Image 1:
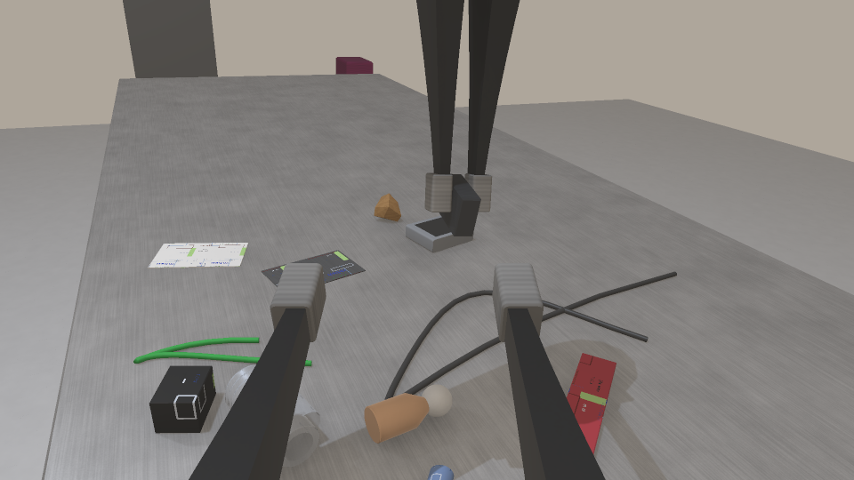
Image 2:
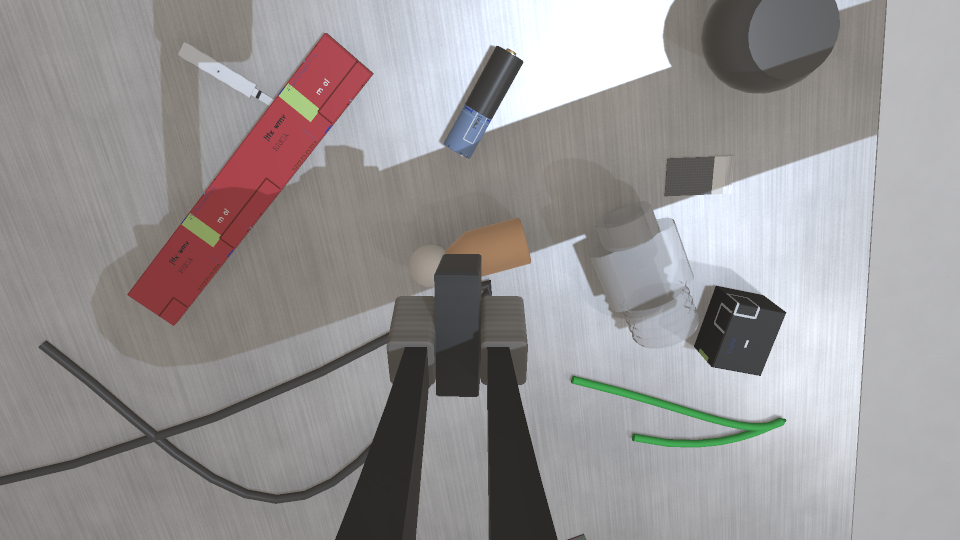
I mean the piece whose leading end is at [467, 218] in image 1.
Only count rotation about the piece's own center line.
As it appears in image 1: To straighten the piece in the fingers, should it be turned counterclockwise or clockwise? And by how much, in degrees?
Counterclockwise, 2.1 degrees
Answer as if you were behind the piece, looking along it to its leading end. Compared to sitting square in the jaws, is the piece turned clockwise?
No
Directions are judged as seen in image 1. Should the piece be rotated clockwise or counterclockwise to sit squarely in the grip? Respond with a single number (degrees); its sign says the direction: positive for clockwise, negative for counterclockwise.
-2.1
